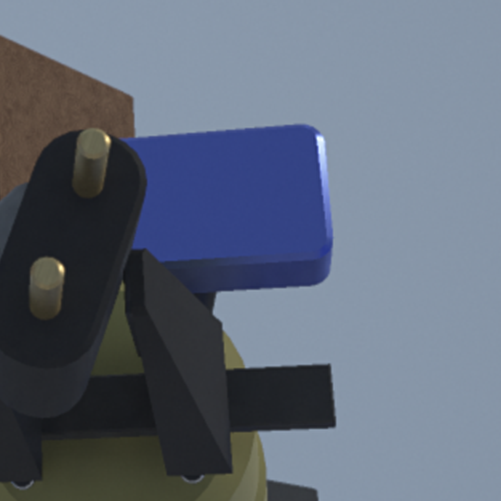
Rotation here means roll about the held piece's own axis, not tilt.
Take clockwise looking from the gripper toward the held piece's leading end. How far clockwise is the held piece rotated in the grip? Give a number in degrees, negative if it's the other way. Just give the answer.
-21
